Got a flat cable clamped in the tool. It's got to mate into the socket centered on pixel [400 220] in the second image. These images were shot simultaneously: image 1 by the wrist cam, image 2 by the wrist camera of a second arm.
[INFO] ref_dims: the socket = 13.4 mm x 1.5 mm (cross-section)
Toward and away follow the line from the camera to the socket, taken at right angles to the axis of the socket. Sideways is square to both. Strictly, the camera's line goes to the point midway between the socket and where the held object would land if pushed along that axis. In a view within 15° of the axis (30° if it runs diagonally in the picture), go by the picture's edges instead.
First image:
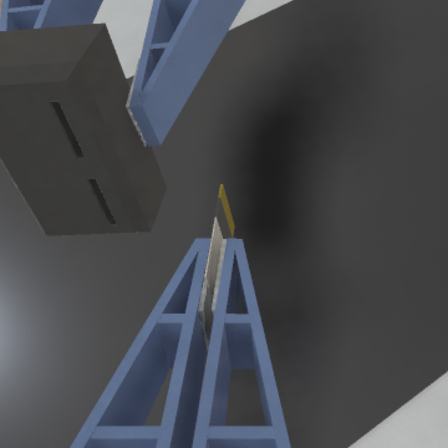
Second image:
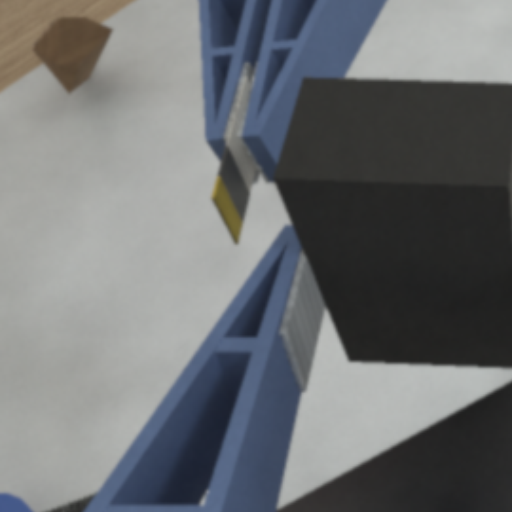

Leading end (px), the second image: x=225, y=221
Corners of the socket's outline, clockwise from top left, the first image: x=88, y=180, x=94, y=180, x=116, y=225, x=109, y=225
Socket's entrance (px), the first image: x=102, y=203
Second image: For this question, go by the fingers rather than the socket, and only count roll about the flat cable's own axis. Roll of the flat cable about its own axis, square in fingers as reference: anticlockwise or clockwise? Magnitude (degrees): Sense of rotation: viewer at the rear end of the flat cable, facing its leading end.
Anticlockwise, 7 deg
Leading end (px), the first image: x=227, y=205
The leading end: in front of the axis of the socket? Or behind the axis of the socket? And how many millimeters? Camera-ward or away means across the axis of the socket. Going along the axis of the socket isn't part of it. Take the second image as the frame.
Behind, 11.6 mm
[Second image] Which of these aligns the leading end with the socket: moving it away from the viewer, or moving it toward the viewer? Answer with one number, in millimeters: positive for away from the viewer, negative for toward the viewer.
-11.6
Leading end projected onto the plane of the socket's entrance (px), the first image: x=227, y=205
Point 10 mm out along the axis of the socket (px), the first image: x=87, y=236
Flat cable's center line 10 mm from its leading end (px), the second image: x=238, y=170
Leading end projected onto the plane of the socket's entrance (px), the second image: x=224, y=222
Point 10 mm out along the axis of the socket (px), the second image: x=409, y=168
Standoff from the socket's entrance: 0.2 mm
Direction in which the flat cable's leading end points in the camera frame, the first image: [-0.01, -0.67, 0.74]
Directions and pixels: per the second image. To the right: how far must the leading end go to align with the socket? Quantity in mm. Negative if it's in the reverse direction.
25.0
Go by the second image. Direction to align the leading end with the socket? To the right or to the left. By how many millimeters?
Right, 25.0 mm
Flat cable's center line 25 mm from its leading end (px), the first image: x=213, y=297
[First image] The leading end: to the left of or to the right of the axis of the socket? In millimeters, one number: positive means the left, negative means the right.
-25.0
